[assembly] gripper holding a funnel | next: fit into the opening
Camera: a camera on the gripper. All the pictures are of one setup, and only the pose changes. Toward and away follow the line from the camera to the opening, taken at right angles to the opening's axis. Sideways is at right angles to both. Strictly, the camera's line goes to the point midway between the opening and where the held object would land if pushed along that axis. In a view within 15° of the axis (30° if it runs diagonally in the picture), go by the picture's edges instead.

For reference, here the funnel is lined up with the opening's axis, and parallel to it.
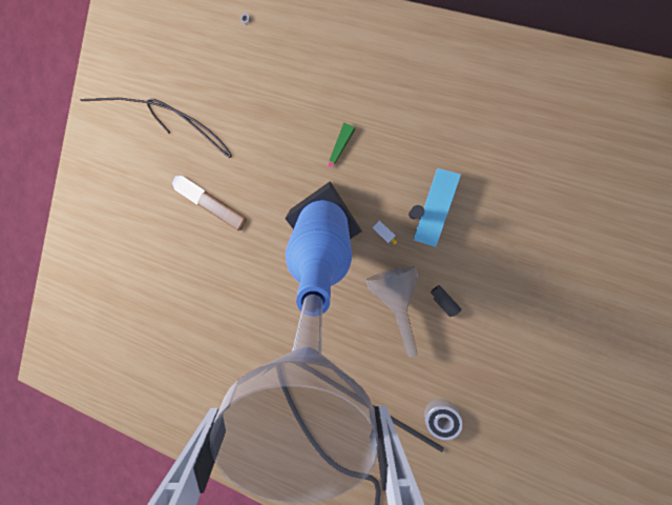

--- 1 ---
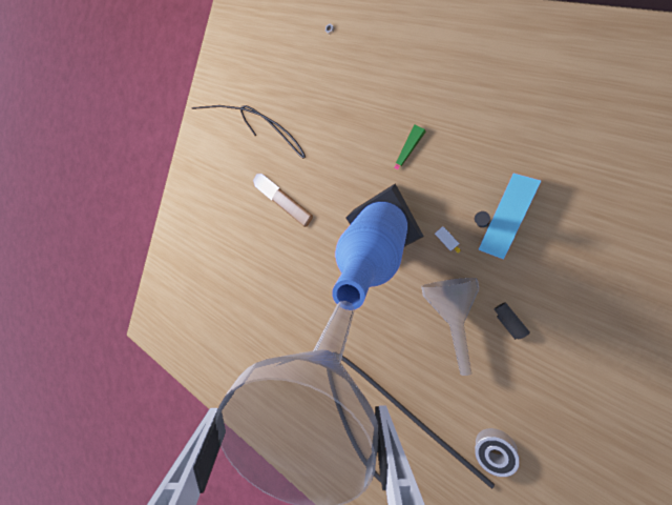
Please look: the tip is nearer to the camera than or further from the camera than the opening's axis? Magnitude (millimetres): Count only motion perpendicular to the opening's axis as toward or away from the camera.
Further, 5.1 mm
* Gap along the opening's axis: 7.4 mm
